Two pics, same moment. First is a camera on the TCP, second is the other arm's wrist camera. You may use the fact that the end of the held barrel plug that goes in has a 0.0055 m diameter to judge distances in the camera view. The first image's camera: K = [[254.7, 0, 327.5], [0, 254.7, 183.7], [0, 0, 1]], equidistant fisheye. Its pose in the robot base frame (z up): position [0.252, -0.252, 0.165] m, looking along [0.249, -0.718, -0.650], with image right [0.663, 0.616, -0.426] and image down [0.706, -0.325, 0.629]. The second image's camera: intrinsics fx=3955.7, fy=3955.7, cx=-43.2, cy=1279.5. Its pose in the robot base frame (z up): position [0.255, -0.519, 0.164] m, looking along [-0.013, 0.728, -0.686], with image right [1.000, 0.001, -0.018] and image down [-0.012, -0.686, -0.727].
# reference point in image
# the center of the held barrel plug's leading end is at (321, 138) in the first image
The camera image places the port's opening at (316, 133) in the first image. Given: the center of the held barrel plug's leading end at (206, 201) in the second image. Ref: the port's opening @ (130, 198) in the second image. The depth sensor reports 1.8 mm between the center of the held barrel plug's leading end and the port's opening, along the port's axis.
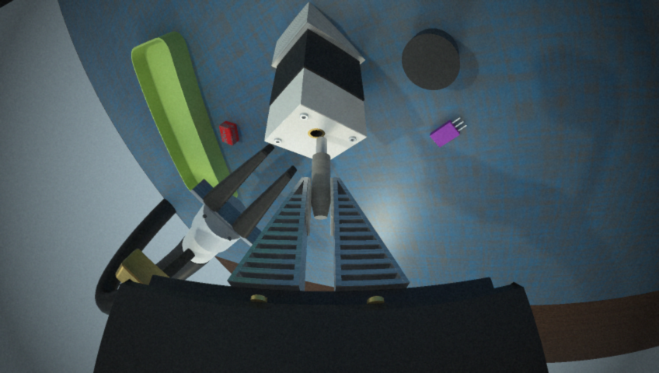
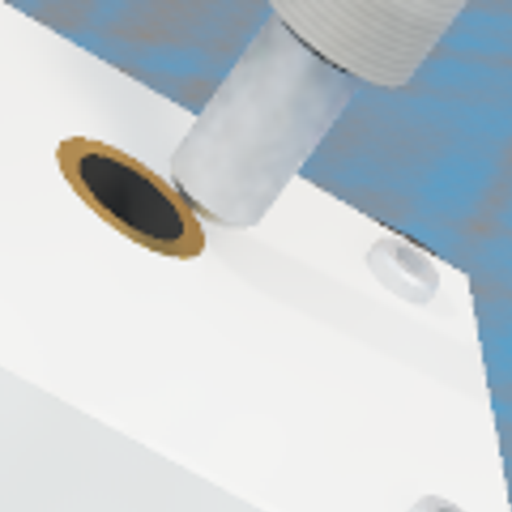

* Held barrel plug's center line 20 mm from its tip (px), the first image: (321, 173)
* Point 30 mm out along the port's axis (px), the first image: (314, 188)
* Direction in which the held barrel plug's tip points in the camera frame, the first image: [0.00, -0.91, 0.41]
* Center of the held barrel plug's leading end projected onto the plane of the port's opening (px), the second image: (186, 229)
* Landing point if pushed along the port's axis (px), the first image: (321, 135)

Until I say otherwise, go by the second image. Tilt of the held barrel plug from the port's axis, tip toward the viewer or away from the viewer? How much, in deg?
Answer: 0°

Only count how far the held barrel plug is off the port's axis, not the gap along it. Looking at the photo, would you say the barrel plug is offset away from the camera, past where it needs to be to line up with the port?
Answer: Yes

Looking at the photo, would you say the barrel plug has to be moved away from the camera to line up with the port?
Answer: No

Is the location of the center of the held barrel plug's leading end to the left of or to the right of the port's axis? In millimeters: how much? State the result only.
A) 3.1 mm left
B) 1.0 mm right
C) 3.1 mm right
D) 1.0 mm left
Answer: C

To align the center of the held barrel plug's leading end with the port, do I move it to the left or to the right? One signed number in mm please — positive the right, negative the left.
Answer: -3.1
